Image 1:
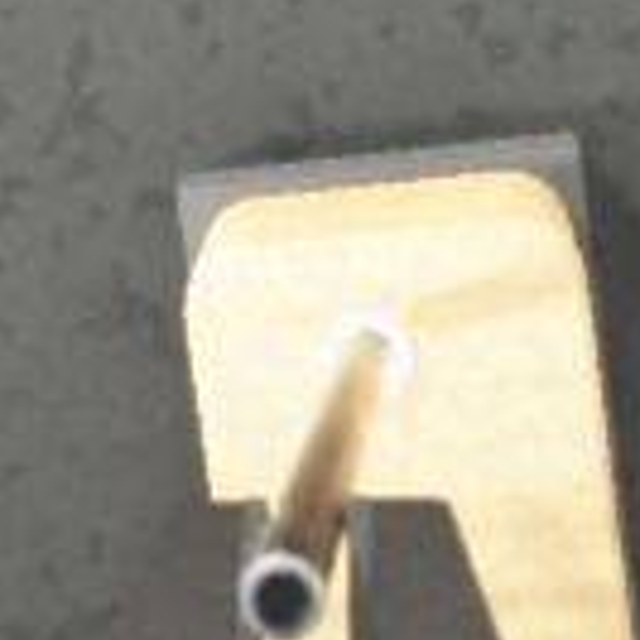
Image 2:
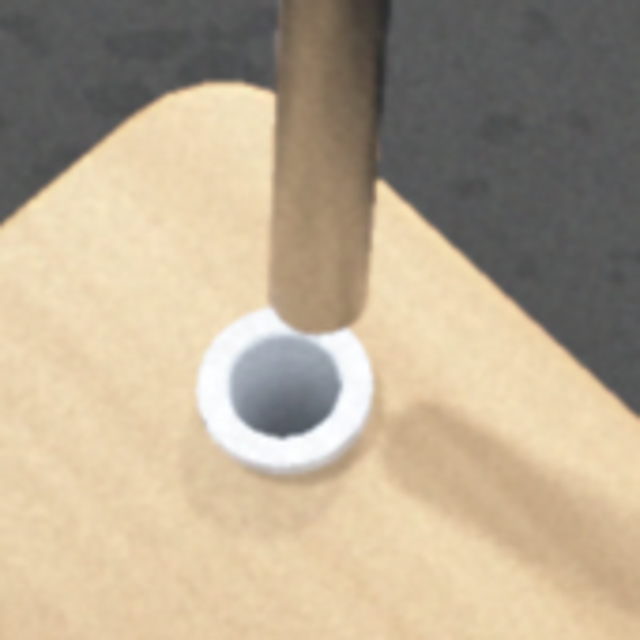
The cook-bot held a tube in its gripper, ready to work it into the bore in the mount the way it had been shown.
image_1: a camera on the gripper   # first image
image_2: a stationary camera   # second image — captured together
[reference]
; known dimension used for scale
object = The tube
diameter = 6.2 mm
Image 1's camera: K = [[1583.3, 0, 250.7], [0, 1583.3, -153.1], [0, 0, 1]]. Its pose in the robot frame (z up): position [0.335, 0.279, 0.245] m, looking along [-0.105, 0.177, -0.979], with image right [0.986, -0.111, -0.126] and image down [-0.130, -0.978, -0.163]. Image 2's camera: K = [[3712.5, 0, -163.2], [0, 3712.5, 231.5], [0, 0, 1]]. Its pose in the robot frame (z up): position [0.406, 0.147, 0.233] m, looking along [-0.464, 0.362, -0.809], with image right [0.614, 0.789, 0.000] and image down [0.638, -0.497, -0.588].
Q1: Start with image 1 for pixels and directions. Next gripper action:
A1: Tilt the tube's tail end 3.6° to the right and 10.1° further from the camera, pivoting on its tip. Move the tube 3.5 mm further from the camera. Then push it straight in.
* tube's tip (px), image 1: (364, 357)
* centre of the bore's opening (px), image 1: (367, 356)
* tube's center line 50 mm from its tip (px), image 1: (322, 482)
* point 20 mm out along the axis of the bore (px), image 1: (363, 428)
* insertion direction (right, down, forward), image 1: [0.09, -0.09, 0.99]
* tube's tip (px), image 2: (317, 294)
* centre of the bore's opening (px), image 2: (284, 385)
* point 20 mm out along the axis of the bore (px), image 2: (252, 246)
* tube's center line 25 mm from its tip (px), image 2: (332, 45)
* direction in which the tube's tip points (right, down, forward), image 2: [0.07, 0.57, 0.82]
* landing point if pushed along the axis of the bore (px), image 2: (329, 353)
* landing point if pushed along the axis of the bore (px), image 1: (366, 329)
